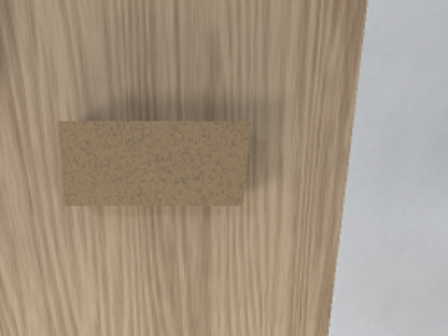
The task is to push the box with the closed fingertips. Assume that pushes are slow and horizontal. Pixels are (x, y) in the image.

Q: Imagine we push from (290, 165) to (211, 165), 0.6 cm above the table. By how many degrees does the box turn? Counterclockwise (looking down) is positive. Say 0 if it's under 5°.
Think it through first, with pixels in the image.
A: In the image, it goes mostly left.
The center of mass is at (153, 164).
The push's line passes through the center of mass.
Pushing left, through the center of mass, slides it with almost no turn.
Answer: 0
